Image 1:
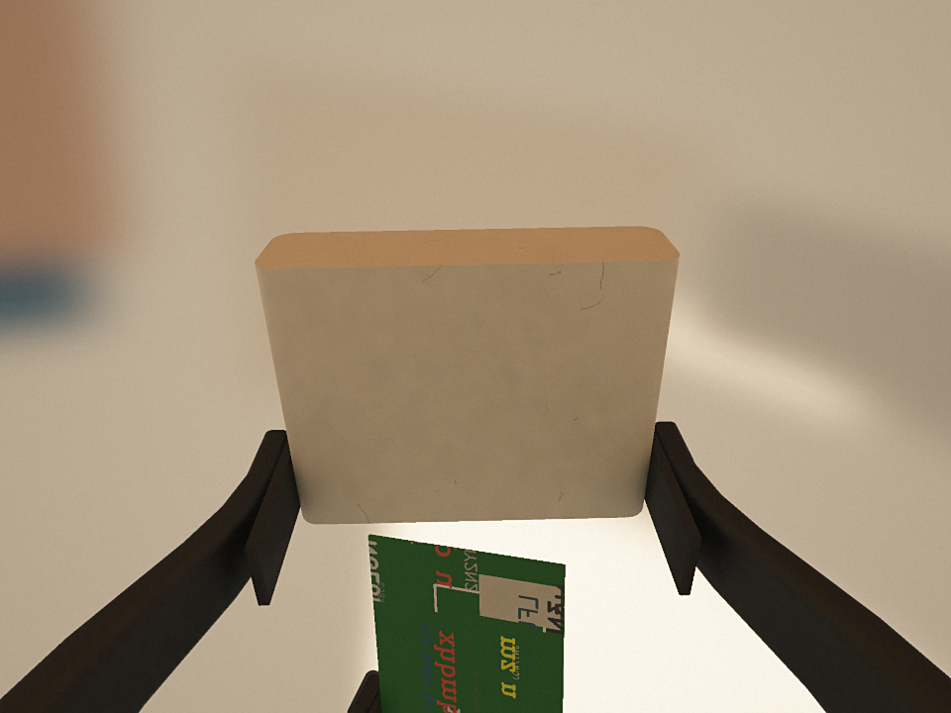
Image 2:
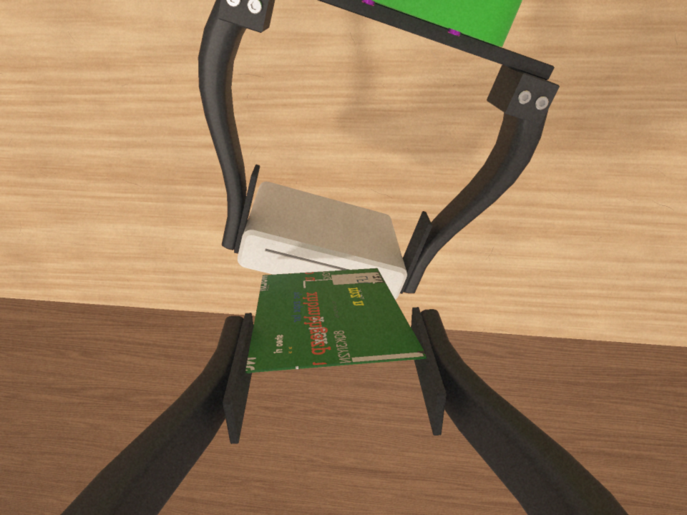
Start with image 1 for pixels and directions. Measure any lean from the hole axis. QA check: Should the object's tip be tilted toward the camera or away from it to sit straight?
The tip should be tilted 13° toward the camera.

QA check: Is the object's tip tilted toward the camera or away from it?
The tip is tilted 13° away from the camera.

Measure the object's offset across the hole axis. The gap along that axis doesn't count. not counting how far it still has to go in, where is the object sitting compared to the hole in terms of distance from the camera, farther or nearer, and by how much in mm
nearer, 2.7 mm
